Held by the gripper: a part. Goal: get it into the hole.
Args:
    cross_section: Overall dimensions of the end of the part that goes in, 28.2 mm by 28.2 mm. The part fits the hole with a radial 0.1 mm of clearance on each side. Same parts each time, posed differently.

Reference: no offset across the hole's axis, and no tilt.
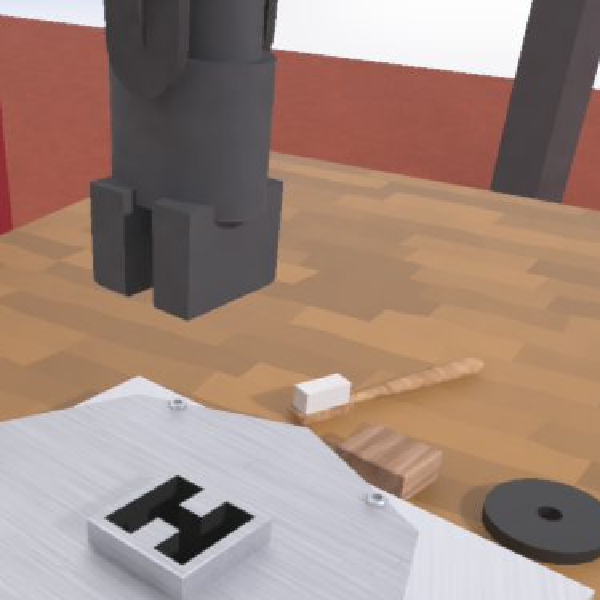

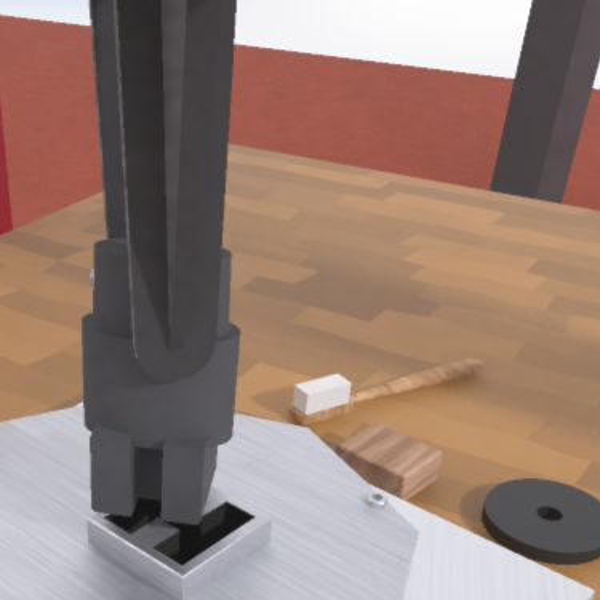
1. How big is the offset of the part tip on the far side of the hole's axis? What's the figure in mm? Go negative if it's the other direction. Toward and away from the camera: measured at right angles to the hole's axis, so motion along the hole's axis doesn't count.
6.2
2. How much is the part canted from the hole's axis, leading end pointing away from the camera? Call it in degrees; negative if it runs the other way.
-4

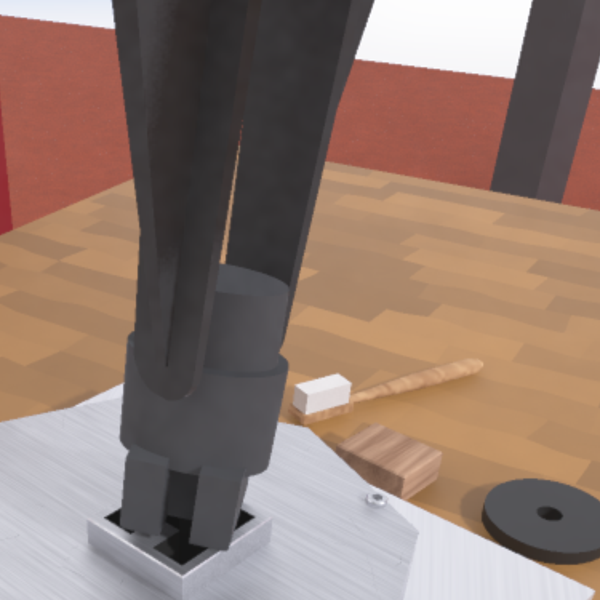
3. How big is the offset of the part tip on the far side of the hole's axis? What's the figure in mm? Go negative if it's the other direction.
1.5
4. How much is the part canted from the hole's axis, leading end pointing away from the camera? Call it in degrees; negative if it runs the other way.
1

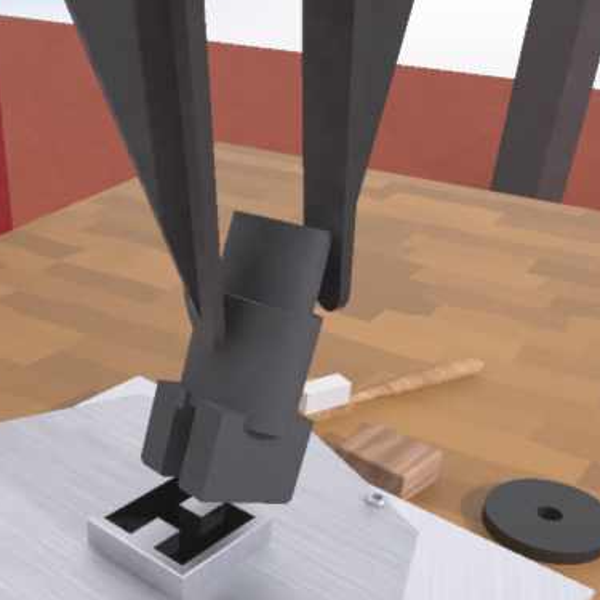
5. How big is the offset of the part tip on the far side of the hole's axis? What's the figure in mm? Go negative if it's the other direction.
-1.4
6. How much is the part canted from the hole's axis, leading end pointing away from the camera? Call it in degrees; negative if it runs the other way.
-19

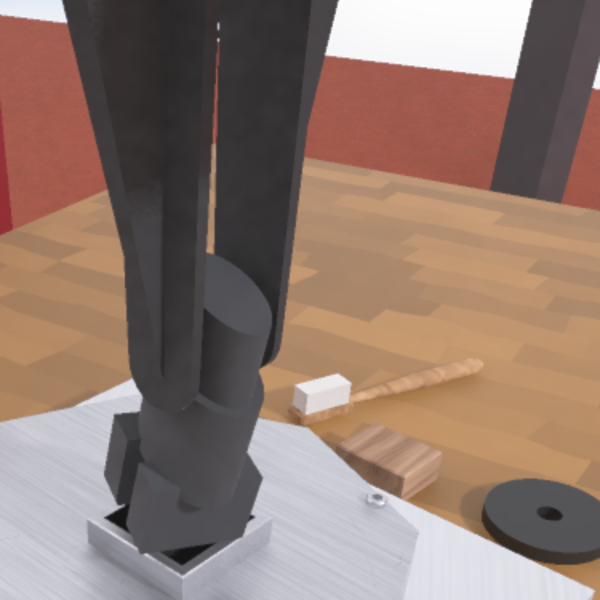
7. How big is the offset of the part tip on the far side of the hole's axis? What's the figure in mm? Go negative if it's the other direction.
-2.2
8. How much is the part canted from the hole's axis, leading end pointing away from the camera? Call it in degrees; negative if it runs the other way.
8

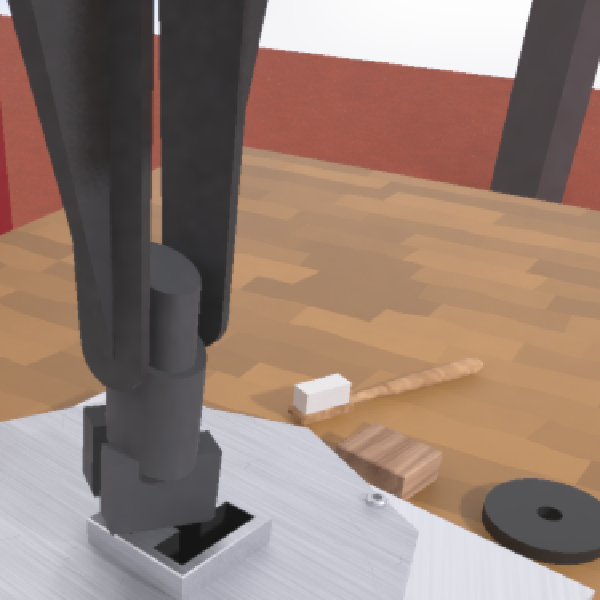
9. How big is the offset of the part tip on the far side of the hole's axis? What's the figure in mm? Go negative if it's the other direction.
6.9
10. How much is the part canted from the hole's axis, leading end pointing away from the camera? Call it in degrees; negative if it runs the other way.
0

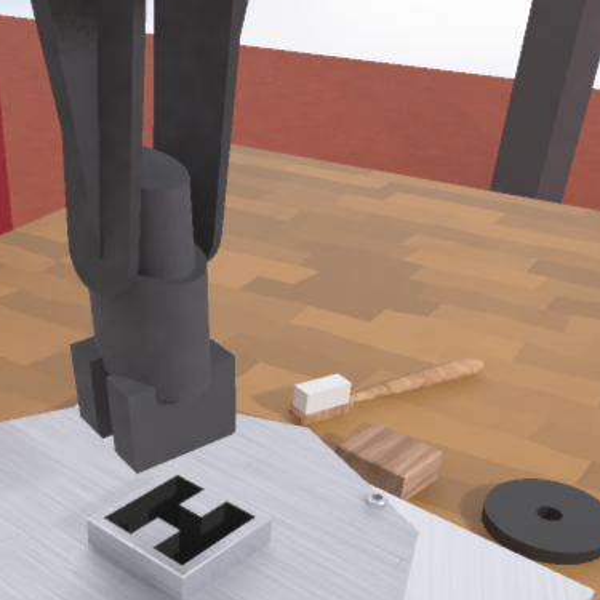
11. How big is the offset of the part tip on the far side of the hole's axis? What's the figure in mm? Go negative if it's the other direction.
3.1
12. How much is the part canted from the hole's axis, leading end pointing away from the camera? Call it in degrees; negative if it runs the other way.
4

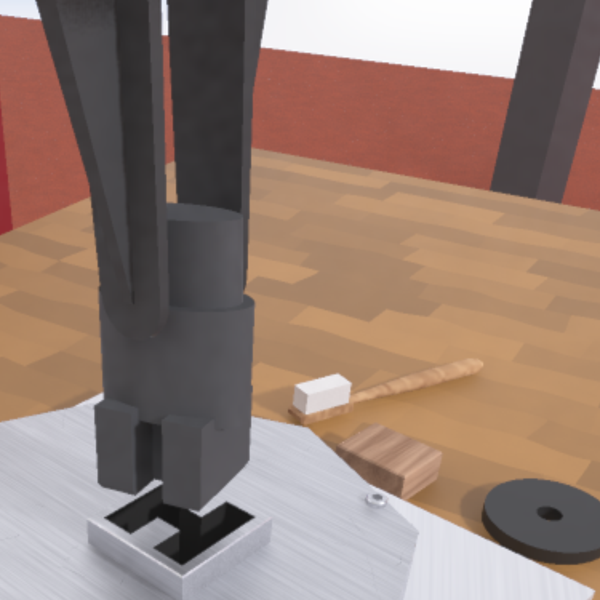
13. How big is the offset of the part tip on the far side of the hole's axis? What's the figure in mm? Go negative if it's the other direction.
-1.6
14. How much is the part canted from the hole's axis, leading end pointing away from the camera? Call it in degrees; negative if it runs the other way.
-6
